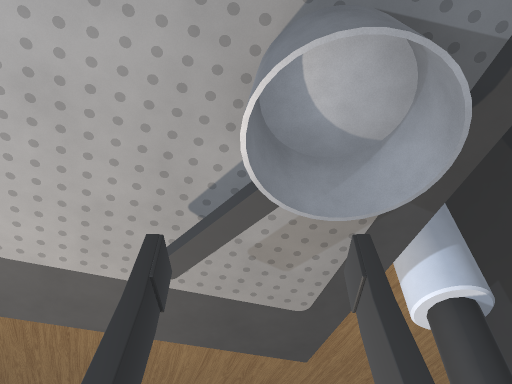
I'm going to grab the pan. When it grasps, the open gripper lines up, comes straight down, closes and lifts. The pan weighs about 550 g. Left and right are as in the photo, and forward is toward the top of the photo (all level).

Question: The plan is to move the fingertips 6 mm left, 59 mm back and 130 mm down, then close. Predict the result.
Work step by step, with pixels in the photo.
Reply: Open fingertips: (204, 164) and (294, 164)
Their height above the table: 39 mm
Way in: clear.
The fingers overlap it by 25 mm from their tips.
Width at the pads: 16 mm
Once gripped, the pads press on it about 20° from head-on.
Weight: about 550 g
Center of mass: (331, 117), 57 mm horizontally from the middle of where it's gripped
That's more twist than the pads can resist.
Answer: It swings in the fingers, since they grip too far from its center of mass.
